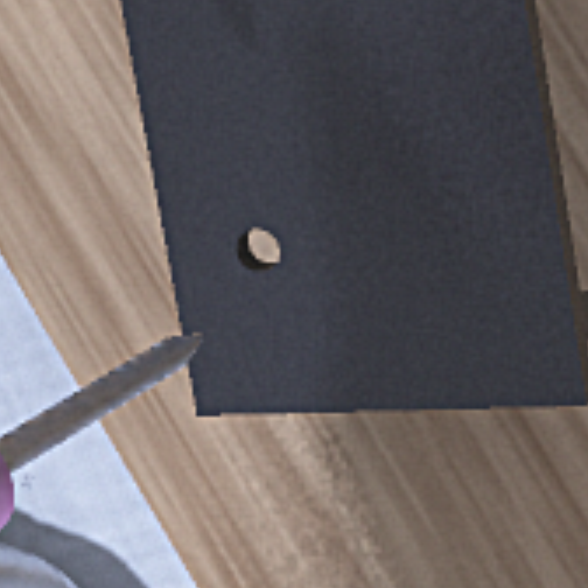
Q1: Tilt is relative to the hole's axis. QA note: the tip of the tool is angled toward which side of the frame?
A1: Right
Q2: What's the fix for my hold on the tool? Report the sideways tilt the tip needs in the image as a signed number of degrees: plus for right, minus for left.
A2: -8°
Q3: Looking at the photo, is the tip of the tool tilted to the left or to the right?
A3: To the right.
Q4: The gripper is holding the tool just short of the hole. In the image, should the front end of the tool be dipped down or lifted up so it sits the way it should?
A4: down
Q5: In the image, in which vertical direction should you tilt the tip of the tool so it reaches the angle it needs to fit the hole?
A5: Down
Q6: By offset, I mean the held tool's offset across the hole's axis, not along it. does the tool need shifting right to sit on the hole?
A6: no
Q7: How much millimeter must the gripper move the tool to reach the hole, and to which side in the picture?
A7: 5 mm to the left
